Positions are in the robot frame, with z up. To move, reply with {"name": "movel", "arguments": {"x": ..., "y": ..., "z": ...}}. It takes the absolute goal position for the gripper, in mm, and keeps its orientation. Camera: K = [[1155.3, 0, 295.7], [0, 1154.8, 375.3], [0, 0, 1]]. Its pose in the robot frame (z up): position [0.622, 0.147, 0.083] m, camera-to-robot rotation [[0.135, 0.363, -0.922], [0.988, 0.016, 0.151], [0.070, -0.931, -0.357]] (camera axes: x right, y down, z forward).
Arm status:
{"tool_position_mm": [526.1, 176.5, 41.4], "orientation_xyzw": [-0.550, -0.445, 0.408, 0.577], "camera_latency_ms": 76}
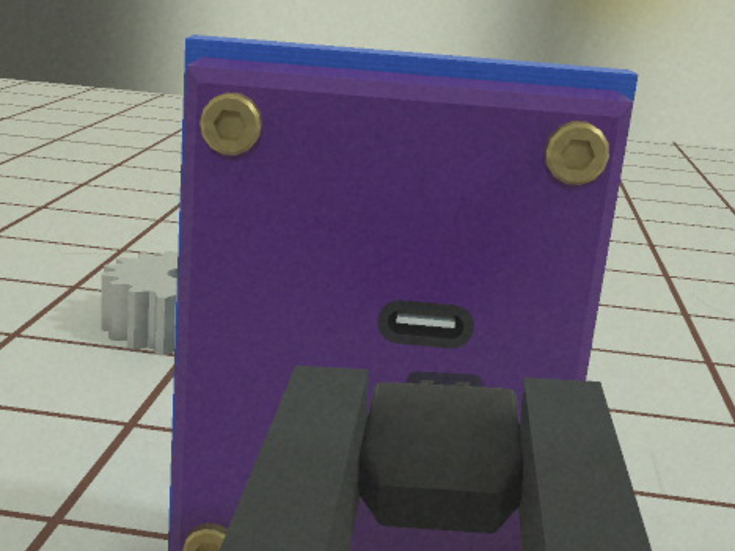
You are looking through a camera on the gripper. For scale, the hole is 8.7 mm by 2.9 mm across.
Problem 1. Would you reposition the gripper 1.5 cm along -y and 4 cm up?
{"name": "movel", "arguments": {"x": 526.1, "y": 161.5, "z": 81.4}}
